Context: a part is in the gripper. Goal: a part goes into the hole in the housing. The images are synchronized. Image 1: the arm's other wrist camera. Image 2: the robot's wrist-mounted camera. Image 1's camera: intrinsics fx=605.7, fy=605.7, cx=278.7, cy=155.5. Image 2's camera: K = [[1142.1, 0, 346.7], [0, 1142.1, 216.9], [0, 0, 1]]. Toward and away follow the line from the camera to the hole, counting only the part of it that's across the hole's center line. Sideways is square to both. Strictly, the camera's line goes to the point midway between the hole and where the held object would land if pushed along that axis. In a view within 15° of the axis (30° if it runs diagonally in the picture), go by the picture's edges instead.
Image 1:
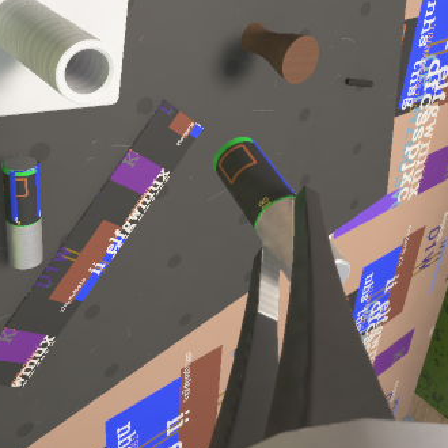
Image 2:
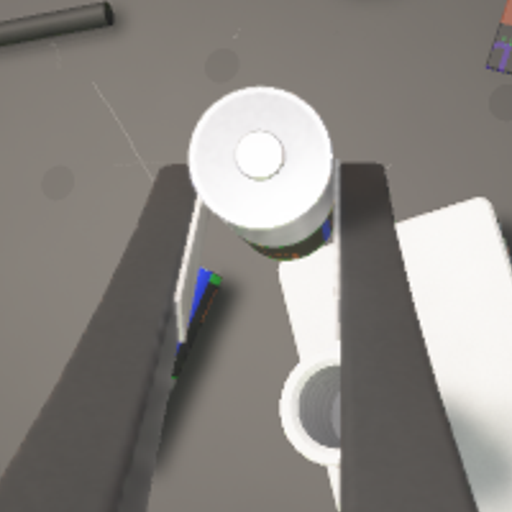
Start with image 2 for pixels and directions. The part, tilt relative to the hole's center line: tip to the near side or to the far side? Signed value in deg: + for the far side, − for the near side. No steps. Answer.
15
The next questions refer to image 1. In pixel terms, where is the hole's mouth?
(89, 73)
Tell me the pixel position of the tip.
(235, 156)
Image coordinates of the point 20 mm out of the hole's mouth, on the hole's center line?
(122, 97)
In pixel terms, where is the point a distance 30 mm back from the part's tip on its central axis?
(285, 226)
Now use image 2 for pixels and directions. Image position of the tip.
(286, 210)
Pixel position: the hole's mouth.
(336, 406)
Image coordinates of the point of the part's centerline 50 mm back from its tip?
(260, 156)
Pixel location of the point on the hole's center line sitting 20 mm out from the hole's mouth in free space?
(306, 397)
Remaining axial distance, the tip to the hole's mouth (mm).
47 mm
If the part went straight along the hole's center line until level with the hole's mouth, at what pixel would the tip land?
(358, 270)
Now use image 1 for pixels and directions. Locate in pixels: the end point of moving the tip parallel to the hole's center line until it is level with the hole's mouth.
(148, 97)
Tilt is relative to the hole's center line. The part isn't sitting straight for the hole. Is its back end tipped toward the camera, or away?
Toward
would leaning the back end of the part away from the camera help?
yes
